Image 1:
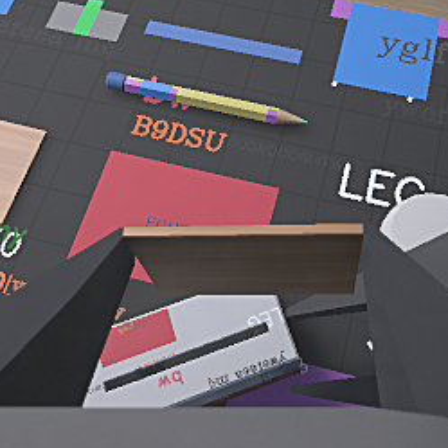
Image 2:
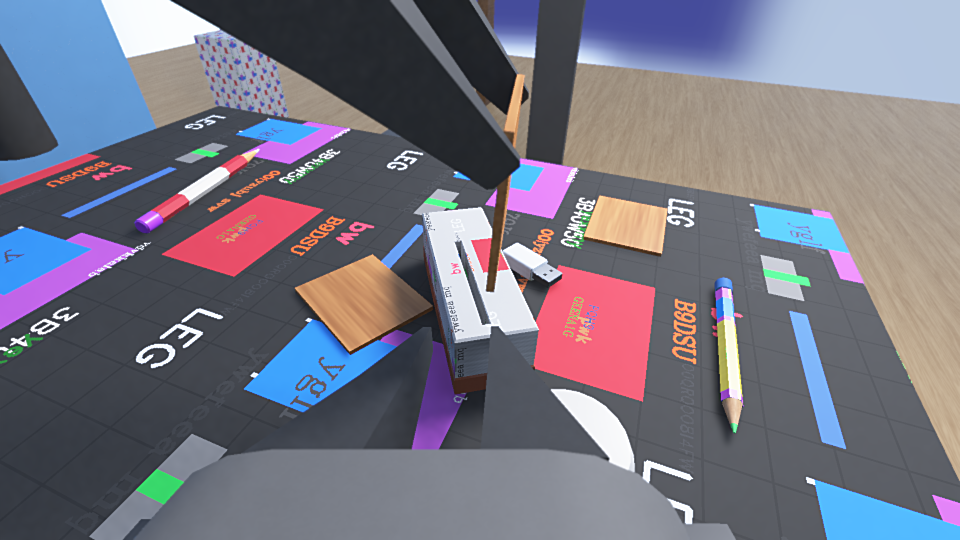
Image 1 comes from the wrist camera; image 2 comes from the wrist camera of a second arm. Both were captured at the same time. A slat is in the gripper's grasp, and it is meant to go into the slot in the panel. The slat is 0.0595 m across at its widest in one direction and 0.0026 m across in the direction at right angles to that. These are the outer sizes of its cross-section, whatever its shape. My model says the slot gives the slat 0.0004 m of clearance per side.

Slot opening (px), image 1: (187, 356)
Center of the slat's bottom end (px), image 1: (257, 290)
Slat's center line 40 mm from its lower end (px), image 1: (245, 242)
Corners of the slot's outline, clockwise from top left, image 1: (103, 382), (266, 322), (269, 331), (105, 392)
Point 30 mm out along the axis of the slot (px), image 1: (174, 340)
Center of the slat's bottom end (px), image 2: (498, 239)
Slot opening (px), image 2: (470, 277)
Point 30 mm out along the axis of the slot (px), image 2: (470, 220)
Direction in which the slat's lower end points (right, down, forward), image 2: [-0.08, 0.81, 0.59]
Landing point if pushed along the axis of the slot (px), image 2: (494, 320)
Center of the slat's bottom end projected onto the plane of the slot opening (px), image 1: (261, 318)
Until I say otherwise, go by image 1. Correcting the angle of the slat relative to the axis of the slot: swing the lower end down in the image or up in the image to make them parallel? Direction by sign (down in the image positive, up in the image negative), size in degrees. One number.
-3
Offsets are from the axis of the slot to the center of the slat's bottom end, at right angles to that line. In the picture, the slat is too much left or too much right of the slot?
Too much right
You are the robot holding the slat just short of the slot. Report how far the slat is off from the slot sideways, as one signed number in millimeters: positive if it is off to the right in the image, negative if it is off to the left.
+26 mm
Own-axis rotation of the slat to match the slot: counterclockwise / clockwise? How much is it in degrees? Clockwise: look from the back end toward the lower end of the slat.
Counterclockwise, 20°
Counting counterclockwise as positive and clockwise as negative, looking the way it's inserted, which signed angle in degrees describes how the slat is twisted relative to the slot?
-20°
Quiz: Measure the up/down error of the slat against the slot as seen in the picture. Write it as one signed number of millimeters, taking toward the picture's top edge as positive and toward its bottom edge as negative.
+13 mm
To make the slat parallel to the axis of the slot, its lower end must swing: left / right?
Left
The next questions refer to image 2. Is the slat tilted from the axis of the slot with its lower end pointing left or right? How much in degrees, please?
Left, 3°
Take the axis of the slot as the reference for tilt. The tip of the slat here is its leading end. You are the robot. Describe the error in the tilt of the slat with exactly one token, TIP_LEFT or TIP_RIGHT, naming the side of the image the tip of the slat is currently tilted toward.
TIP_LEFT
